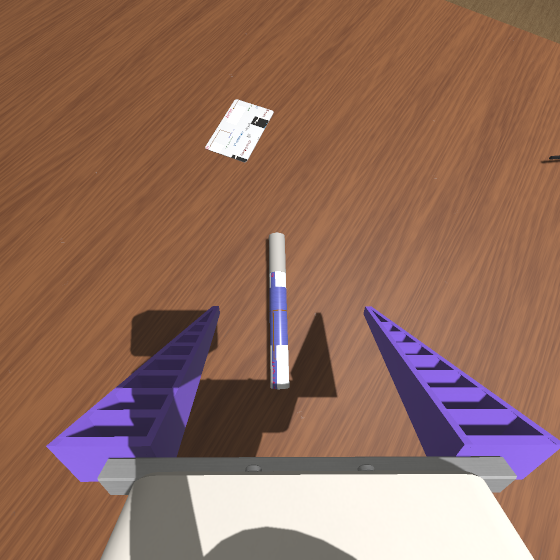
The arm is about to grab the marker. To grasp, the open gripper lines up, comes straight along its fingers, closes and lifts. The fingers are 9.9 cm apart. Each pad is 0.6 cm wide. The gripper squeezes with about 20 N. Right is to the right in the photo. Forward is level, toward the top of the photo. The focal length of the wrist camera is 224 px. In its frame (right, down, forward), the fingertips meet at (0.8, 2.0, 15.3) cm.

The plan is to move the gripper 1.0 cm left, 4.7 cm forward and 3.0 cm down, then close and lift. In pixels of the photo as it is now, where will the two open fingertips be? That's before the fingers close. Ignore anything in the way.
(220, 260) and (334, 261)

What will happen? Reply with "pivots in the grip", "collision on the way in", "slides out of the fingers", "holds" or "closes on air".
closes on air

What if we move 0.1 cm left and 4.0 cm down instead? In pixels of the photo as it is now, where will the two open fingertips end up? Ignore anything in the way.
(229, 316) and (345, 316)

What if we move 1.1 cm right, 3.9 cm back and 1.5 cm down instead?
(236, 368) and (377, 368)

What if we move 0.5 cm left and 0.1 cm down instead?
(212, 309) and (356, 310)

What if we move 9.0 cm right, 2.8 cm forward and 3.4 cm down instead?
(336, 283) and (449, 283)
